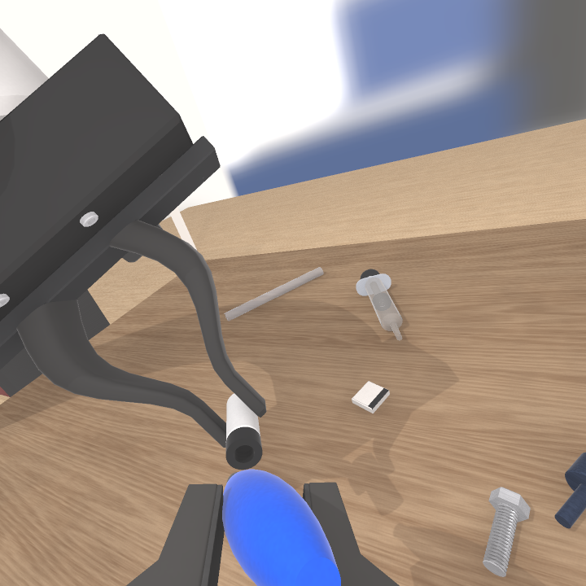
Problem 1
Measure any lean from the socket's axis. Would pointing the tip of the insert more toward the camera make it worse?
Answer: No
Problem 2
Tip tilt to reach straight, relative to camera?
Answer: 29° toward the camera.
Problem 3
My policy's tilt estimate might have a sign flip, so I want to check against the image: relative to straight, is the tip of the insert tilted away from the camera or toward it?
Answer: The tip is tilted away from the camera.
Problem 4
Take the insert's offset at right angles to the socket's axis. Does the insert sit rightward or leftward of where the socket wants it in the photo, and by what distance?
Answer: Leftward, 2.7 mm
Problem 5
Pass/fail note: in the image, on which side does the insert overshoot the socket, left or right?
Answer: Left
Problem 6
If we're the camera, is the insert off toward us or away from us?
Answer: away from us
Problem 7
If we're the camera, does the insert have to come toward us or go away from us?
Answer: toward us
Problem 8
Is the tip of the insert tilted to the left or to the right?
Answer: The tip is tilted to the left.
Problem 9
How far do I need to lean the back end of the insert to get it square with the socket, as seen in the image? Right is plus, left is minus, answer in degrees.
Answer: -10°
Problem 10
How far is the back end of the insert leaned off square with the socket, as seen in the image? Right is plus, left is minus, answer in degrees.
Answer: 10°
